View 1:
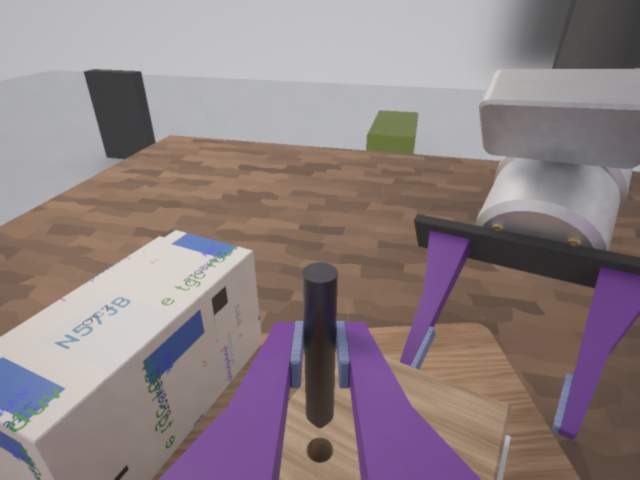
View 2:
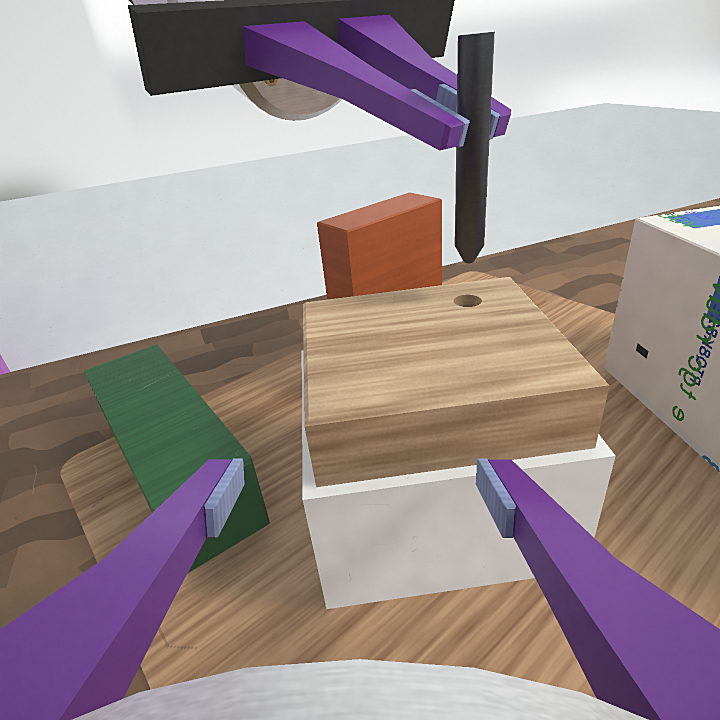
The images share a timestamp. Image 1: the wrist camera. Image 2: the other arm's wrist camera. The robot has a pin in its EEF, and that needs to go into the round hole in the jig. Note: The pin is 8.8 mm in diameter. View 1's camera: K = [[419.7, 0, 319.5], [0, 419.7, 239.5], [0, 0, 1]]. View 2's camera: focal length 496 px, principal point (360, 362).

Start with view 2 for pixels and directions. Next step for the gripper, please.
It's lined up and straight, so push it straight in.
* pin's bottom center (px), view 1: (319, 424)
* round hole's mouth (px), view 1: (319, 449)
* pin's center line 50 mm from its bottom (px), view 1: (320, 299)
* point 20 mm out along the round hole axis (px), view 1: (319, 410)
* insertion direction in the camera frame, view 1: [0.00, 0.86, 0.51]
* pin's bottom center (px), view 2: (468, 261)
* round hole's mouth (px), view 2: (467, 300)
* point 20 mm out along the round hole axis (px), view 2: (469, 240)
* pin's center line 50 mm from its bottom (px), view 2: (474, 73)
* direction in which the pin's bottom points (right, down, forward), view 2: [0.09, 0.84, 0.54]
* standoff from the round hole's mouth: 13 mm
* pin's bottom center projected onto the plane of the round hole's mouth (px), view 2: (467, 300)
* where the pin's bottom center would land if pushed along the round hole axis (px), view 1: (319, 449)
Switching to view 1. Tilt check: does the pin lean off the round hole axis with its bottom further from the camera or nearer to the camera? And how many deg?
nearer, 0.1°
